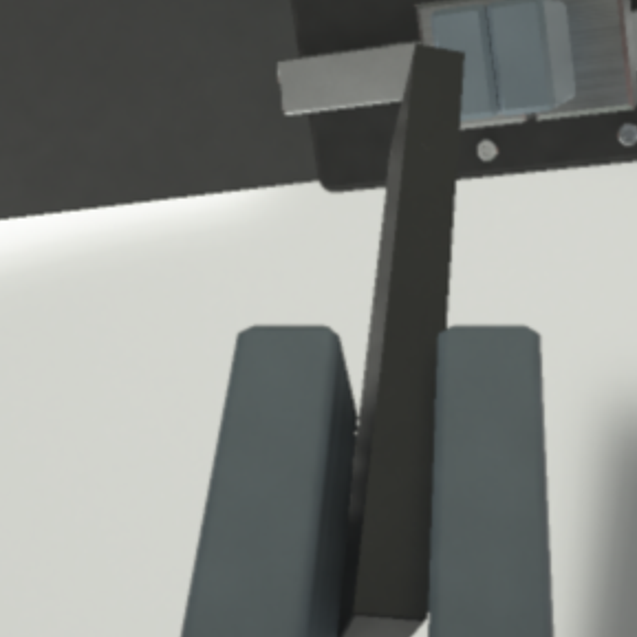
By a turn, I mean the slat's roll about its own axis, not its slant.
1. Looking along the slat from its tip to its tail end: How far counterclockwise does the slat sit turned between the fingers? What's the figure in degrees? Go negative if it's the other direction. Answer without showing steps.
13

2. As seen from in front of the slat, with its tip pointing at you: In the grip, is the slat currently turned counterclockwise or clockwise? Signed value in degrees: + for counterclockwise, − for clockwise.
13

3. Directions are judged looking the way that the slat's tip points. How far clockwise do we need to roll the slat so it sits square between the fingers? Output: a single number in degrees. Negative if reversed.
-13

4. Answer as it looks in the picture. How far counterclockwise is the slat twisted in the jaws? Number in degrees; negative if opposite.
-13
